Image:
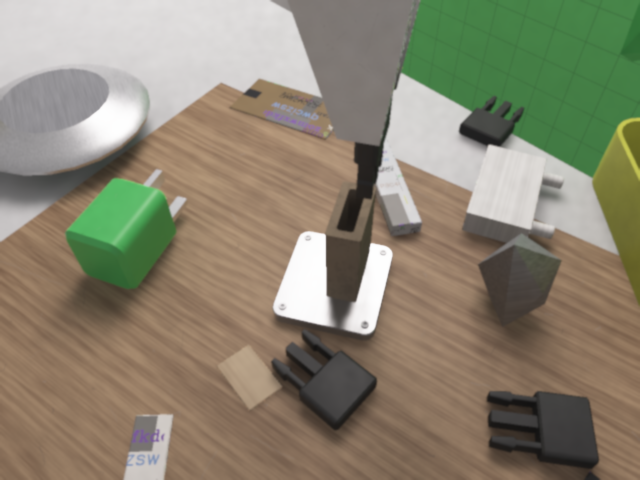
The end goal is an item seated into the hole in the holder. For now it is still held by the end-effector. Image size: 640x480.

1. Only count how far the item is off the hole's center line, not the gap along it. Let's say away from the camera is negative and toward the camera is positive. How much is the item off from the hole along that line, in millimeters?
+1.2 mm
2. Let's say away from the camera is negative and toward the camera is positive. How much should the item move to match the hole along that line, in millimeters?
-1.2 mm
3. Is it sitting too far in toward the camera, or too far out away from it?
Too far in toward the camera
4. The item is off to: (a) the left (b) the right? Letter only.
b
